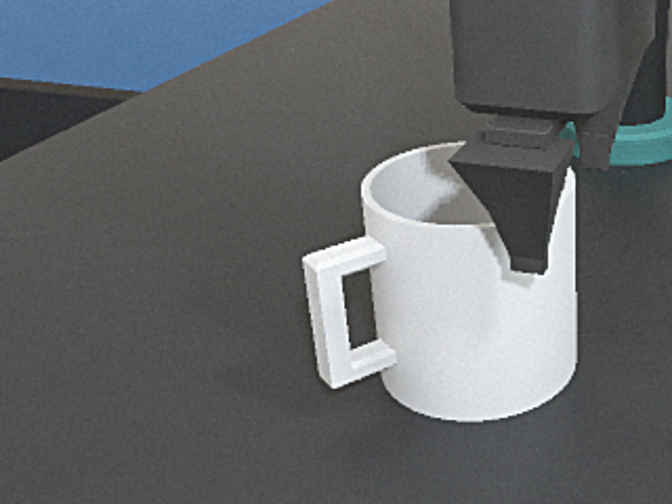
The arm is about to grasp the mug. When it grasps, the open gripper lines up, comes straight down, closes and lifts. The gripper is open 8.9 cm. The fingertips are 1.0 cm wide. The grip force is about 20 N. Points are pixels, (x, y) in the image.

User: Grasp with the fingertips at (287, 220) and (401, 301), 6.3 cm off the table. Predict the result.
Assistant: It's held firmly, and lifts cleanly.
